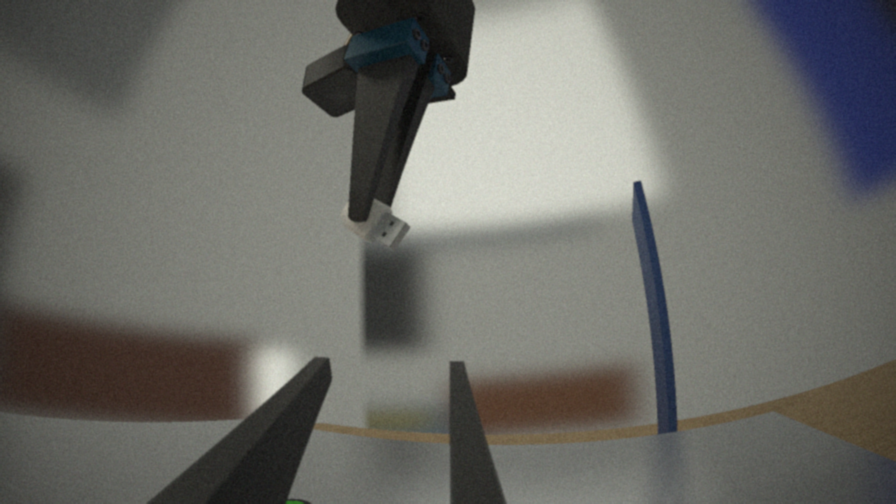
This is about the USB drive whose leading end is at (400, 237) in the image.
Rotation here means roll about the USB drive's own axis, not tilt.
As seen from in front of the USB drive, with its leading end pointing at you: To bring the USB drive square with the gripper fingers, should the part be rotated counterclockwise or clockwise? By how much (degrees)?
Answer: Counterclockwise, 9 degrees
